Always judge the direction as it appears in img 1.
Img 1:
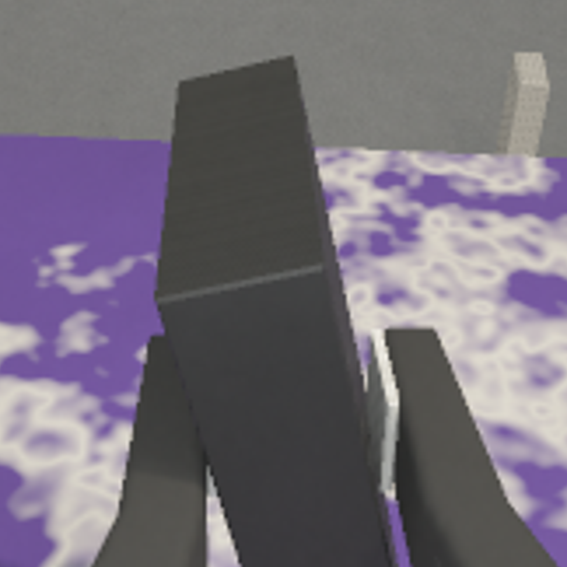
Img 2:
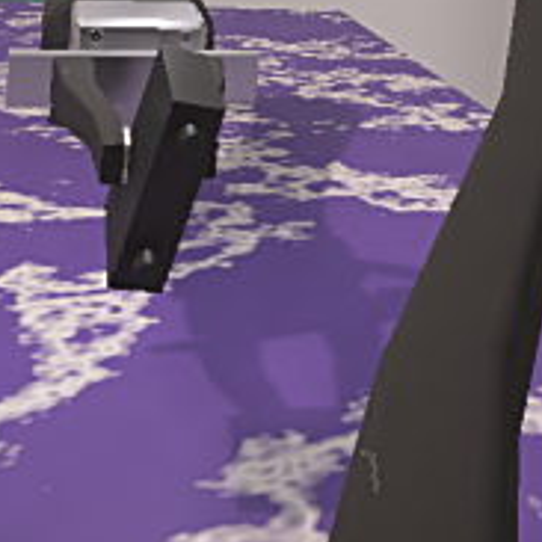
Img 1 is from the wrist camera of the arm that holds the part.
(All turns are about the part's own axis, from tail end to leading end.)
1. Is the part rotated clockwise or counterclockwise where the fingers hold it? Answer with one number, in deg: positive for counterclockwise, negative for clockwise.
12
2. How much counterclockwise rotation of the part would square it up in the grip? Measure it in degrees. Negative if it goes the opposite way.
-12
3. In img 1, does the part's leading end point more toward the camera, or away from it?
Away
